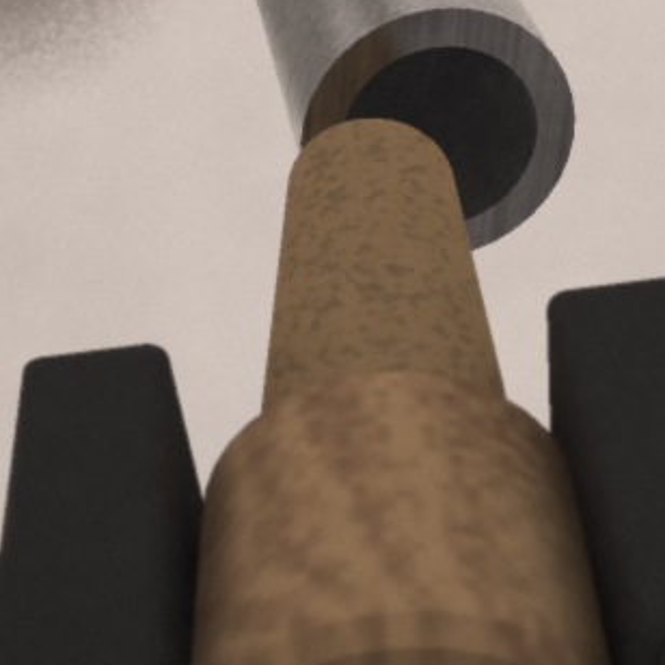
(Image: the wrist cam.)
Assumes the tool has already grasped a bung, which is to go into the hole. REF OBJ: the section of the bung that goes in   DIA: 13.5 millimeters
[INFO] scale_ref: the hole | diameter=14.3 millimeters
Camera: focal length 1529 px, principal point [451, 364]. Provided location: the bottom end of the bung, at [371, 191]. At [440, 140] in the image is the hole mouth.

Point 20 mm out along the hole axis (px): [507, 295]

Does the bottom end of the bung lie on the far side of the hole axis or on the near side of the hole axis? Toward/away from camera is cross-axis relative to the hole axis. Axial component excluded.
Near side
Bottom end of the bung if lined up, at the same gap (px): [461, 189]
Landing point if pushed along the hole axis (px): [354, 141]

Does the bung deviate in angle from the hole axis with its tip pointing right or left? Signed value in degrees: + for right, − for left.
8

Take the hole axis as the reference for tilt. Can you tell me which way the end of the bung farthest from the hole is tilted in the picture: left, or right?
Left
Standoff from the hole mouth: 7 mm
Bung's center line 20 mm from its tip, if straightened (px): [431, 369]
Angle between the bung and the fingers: 4 degrees
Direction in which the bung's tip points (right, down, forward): [-0.07, -0.63, 0.78]
